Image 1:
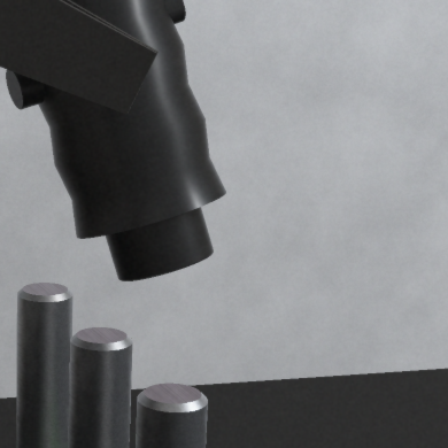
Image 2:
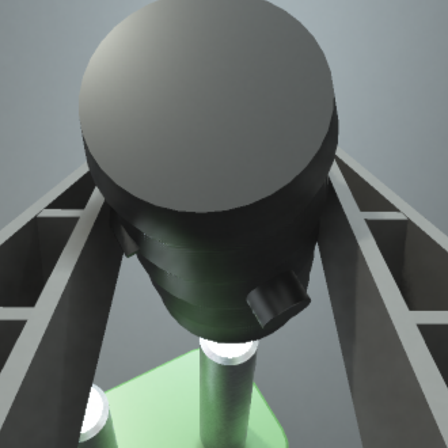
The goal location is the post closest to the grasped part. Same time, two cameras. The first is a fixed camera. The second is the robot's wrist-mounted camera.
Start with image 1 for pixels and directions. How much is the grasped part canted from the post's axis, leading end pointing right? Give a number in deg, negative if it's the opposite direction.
+18

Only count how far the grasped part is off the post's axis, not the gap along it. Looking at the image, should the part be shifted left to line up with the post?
No

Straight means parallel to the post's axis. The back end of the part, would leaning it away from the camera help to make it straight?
No

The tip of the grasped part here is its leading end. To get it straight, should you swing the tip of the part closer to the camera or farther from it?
farther

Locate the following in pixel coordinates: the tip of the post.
(172, 393)

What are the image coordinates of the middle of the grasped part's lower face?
(166, 266)

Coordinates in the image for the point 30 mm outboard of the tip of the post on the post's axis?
(179, 239)

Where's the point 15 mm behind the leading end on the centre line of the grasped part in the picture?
(143, 188)

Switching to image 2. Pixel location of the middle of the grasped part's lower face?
(234, 280)

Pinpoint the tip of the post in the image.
(229, 335)

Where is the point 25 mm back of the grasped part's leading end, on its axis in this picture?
(228, 239)

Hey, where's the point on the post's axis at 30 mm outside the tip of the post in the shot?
(234, 255)

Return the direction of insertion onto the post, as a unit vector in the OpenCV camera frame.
[-0.02, 0.68, 0.73]

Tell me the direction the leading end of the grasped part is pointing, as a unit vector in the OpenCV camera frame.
[0.06, 0.40, 0.91]

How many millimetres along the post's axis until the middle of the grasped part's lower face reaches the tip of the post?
24.8 mm

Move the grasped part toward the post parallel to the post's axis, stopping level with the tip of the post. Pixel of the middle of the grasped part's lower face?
(230, 344)

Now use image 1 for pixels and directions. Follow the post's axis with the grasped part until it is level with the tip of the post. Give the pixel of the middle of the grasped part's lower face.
(161, 392)
